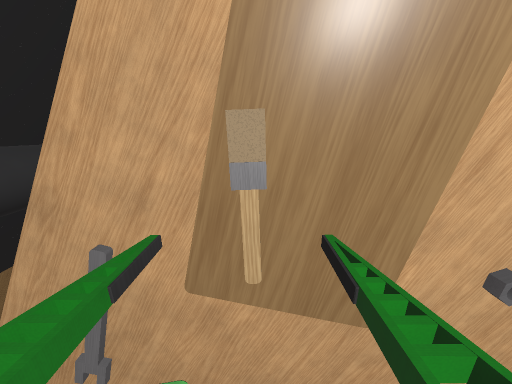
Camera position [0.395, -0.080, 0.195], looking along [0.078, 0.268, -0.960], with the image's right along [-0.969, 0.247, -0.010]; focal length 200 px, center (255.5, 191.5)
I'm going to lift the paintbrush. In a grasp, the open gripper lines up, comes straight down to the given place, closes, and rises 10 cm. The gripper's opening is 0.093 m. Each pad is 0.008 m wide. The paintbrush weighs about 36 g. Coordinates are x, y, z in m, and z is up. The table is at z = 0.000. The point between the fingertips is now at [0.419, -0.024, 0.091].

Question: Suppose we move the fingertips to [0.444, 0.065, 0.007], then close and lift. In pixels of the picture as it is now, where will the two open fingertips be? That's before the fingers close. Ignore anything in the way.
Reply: [205, 275] and [288, 275]

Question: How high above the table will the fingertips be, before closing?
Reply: 0.007 m

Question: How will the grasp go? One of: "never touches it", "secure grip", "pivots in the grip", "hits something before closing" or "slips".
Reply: secure grip
